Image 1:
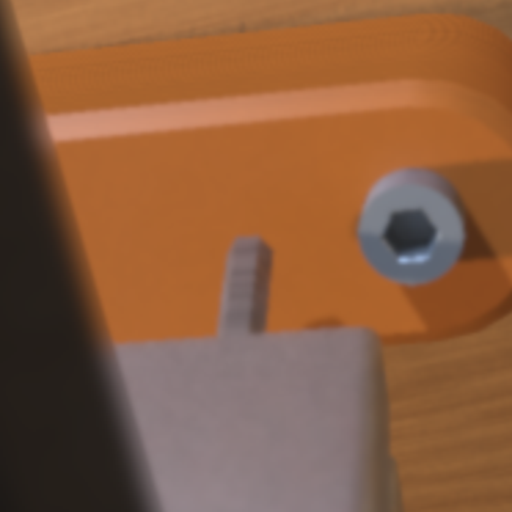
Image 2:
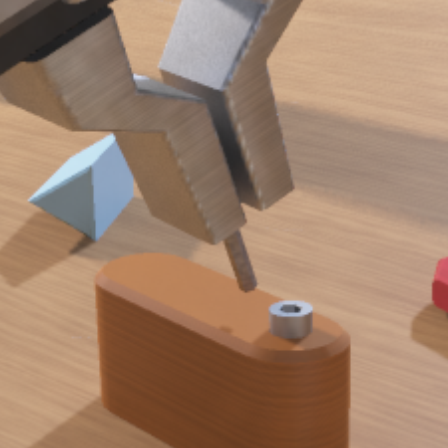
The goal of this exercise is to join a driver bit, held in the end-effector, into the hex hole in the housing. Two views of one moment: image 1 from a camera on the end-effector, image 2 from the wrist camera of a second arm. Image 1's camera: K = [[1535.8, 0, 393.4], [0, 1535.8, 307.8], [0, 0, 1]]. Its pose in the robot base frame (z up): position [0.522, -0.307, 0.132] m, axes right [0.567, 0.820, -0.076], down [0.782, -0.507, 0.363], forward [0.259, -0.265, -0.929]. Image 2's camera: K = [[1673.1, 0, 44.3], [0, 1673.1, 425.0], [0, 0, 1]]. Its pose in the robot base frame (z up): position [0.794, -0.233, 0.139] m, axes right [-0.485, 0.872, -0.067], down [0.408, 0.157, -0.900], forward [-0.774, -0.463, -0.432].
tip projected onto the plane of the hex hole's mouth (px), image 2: (249, 290)
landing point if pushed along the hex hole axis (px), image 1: (251, 247)
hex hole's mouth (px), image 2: (290, 308)
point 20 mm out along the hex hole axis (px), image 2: (290, 195)
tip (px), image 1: (250, 250)
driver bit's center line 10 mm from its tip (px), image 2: (233, 241)
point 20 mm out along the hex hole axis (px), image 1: (387, 345)
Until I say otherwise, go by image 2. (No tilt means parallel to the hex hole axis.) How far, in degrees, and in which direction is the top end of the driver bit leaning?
14° to the left
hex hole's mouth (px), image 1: (410, 235)
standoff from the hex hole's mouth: 0.6 mm
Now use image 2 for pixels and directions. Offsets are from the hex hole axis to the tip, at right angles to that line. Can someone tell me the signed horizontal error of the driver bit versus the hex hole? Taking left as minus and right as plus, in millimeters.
-7.1 mm
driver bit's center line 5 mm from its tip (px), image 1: (245, 297)
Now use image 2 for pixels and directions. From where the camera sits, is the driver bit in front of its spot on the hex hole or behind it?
behind
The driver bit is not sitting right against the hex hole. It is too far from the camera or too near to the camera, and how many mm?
Too far from the camera, by 8.7 mm.
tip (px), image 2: (249, 287)
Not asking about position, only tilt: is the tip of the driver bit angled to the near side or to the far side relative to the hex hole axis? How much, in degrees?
15° to the far side
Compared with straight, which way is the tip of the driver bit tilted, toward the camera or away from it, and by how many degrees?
Away from the camera, 15°
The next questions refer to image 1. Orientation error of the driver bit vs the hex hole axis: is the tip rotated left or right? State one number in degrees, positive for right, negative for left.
-10
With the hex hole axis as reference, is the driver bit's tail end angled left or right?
right
